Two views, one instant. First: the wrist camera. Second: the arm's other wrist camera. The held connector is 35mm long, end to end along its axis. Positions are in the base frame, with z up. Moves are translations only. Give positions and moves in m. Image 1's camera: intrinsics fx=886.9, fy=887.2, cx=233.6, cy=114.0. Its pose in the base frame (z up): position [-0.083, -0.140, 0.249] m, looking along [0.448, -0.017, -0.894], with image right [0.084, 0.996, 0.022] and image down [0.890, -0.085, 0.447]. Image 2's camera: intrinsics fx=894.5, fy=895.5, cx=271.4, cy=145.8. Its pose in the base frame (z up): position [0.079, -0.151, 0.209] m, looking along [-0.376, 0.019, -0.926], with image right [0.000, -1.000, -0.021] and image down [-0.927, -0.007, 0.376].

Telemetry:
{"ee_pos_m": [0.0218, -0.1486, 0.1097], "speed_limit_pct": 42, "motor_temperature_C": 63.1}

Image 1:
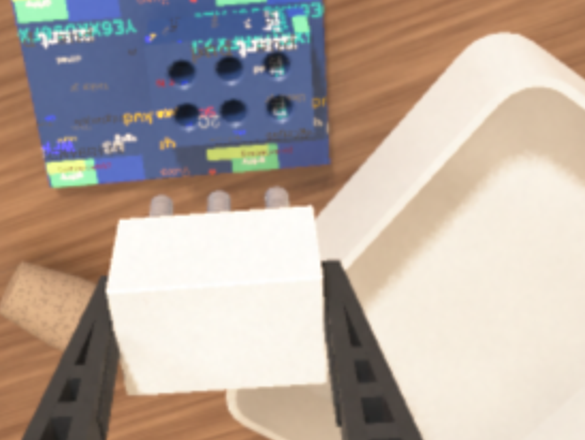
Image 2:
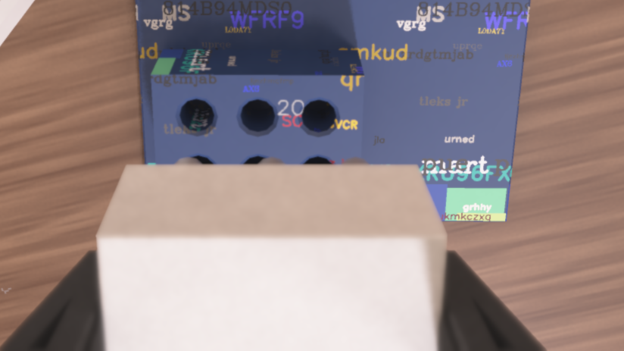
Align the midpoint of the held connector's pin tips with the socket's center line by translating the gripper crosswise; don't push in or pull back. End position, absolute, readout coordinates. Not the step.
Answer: [0.0131, -0.1448, 0.1097]
